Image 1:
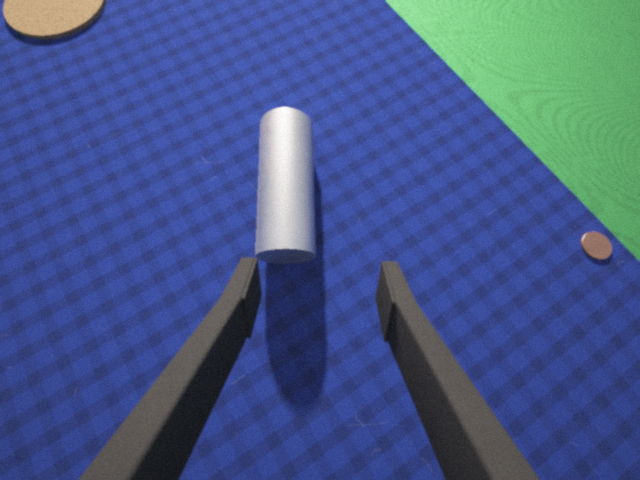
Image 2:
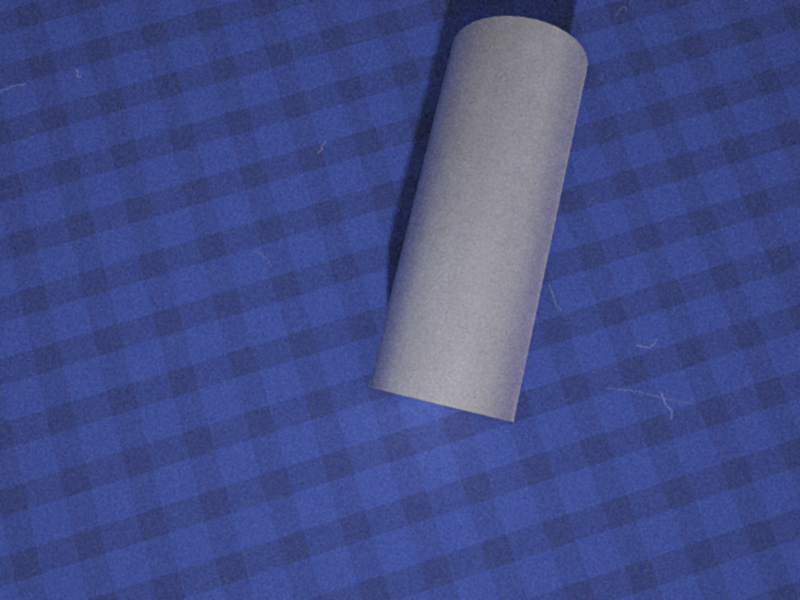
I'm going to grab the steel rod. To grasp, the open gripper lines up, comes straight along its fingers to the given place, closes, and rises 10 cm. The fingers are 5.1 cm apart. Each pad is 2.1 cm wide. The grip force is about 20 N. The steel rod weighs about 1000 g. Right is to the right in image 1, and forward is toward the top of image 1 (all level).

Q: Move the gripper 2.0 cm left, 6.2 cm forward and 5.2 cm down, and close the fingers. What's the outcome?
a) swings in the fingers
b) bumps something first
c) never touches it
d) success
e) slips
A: e
